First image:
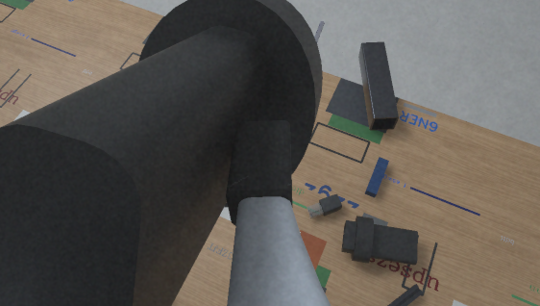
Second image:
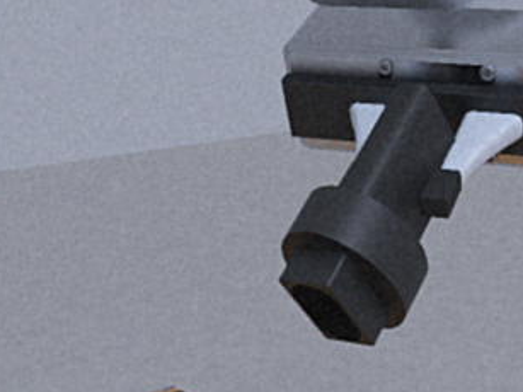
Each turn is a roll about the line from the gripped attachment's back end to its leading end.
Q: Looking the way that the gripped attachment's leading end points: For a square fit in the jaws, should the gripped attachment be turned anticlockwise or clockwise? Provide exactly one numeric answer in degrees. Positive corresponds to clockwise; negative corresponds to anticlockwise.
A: -16
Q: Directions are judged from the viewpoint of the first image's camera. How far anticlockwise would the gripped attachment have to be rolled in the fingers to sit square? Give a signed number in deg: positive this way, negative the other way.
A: 16
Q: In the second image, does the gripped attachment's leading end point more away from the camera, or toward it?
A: Toward
